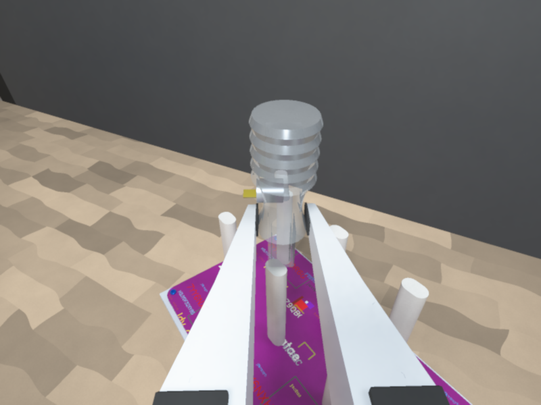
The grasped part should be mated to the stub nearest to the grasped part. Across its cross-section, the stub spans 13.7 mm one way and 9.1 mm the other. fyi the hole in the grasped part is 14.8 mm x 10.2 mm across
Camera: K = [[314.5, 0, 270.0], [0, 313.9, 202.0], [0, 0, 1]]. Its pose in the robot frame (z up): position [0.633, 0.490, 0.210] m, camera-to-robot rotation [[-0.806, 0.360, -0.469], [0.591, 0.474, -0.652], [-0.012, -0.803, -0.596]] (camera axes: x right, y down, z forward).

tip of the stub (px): [276, 267]
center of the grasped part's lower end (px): [280, 254]
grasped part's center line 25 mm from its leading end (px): [281, 220]
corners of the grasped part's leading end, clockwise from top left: [268, 242], [291, 242], [293, 267], [268, 267]
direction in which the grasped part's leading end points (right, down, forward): [-0.01, 0.79, 0.62]
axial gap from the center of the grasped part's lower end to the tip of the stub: 5.5 mm
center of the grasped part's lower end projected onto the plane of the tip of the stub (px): [280, 261]
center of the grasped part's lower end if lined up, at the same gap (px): [276, 260]
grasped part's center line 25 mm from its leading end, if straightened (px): [280, 219]
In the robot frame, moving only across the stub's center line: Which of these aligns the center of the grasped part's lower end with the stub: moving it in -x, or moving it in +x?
+x
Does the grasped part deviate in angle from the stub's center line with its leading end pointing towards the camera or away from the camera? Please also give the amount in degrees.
2° away
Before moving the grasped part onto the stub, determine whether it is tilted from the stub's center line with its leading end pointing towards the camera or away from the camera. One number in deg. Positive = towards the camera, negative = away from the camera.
-2
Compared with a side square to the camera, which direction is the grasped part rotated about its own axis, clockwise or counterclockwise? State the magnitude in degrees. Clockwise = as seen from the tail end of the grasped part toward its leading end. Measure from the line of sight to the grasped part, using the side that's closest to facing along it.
4° counterclockwise
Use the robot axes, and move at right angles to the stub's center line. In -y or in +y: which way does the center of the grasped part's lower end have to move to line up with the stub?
+y
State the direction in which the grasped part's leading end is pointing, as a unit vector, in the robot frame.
[0.00, -0.03, -1.00]
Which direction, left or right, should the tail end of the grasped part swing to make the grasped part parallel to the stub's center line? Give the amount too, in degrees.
1° left
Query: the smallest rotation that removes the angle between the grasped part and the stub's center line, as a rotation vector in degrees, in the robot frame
[2, 0, 0]
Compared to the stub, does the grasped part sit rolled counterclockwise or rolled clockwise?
clockwise
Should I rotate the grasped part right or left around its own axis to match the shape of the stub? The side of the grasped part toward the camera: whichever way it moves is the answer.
right
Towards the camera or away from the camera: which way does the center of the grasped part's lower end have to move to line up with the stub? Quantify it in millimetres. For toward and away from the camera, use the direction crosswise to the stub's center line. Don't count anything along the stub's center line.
4.2 mm towards
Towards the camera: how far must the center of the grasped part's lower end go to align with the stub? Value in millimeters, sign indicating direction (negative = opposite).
4.2
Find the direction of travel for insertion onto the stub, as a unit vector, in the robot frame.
[0.00, 0.00, -1.00]
